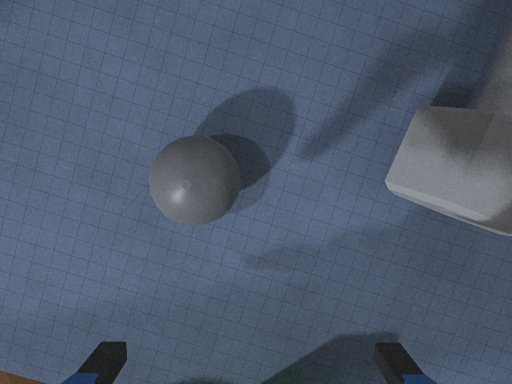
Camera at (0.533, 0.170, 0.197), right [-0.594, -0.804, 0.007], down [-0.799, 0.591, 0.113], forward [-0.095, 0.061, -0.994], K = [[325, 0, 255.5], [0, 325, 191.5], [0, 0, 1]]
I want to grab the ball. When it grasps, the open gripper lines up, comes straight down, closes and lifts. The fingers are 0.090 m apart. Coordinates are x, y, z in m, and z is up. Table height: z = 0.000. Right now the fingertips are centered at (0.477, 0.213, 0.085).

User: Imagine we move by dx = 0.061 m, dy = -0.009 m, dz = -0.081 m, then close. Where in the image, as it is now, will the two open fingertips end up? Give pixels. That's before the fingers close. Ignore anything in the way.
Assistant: (126, 182) and (278, 183)

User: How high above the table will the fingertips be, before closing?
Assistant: 0.005 m

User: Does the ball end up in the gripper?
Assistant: Yes.

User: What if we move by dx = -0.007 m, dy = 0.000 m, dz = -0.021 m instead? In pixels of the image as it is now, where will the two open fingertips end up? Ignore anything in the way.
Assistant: (156, 334) and (365, 335)

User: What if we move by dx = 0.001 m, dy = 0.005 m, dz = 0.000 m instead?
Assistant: (115, 357) and (361, 358)

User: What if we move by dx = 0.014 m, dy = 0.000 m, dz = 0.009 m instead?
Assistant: (90, 335) and (360, 336)
